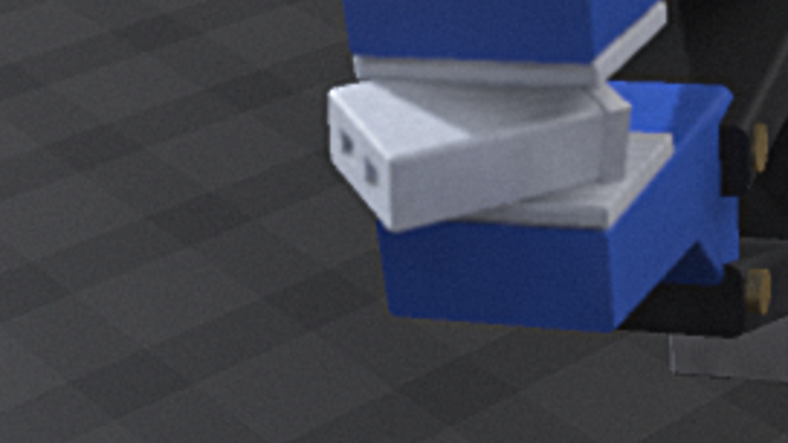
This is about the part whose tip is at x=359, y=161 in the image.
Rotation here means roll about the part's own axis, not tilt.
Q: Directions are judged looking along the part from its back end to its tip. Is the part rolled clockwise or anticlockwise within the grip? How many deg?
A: Anticlockwise, 16°

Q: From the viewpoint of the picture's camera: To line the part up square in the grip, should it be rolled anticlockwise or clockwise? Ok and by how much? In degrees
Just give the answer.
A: Anticlockwise, 16°

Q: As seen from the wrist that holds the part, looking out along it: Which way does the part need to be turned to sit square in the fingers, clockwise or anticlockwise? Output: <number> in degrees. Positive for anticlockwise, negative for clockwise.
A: -16

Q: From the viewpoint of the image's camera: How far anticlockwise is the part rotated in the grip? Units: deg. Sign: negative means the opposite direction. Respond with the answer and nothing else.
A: -16
